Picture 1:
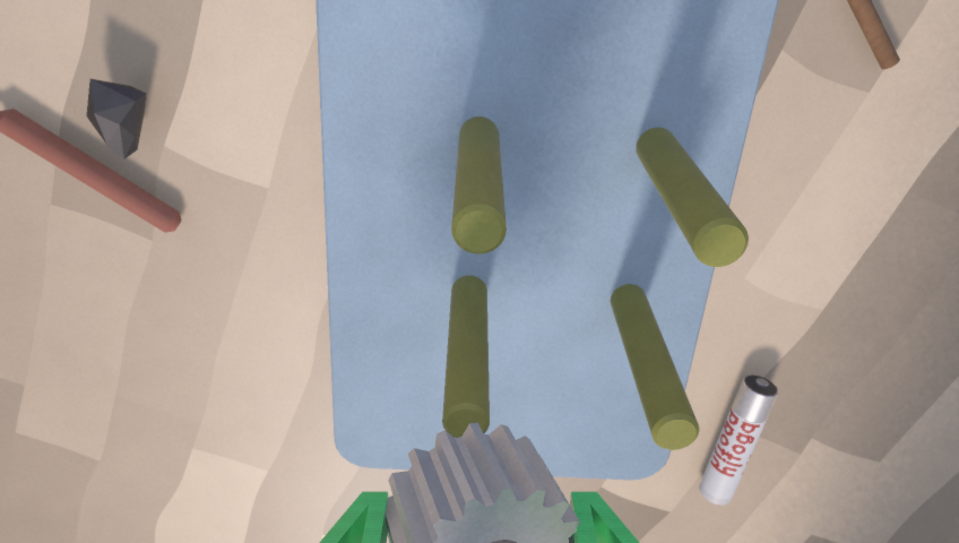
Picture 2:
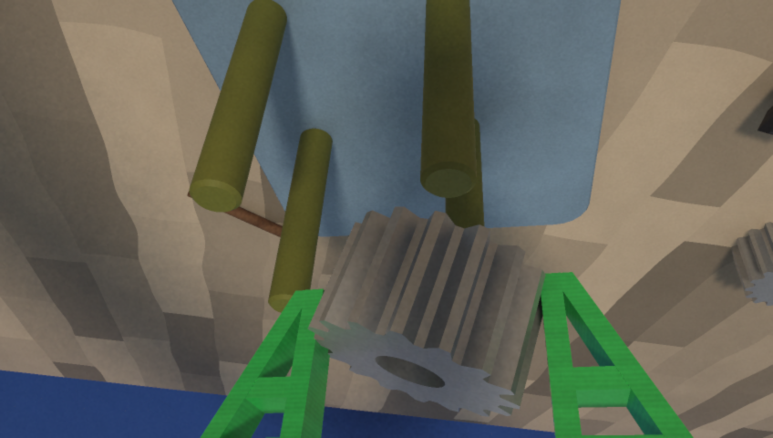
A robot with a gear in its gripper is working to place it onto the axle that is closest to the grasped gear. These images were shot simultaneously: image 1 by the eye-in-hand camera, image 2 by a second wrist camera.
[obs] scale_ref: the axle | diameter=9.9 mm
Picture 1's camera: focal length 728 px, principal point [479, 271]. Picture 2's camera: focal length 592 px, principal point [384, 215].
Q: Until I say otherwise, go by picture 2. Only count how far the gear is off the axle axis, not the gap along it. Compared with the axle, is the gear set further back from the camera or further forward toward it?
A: Further forward
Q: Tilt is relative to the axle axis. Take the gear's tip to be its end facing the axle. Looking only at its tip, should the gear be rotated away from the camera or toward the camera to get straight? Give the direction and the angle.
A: Away from the camera, 5°
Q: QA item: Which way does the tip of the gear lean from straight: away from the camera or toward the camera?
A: The tip leans 5° toward the camera.
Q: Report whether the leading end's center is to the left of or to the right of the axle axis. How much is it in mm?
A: 0.3 mm left
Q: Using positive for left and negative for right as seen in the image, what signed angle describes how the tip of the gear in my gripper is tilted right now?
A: -17°
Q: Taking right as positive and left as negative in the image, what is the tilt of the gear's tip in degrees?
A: 17°
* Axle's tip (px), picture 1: [466, 424]
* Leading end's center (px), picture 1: [464, 492]
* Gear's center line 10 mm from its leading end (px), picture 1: [481, 531]
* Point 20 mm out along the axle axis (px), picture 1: [464, 495]
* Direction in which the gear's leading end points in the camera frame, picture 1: [-0.31, -0.41, 0.86]
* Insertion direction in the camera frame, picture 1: [0.00, -0.47, 0.88]
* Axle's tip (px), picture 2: [448, 183]
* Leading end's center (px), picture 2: [446, 265]
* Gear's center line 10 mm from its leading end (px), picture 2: [426, 323]
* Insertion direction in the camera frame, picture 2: [0.06, -0.81, 0.58]
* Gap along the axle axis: 17.6 mm
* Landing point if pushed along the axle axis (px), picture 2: [446, 178]
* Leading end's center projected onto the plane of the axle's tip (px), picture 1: [466, 430]
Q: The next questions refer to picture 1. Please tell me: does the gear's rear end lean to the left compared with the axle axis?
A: No
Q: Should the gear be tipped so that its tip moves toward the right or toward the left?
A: Its tip should move toward the right.
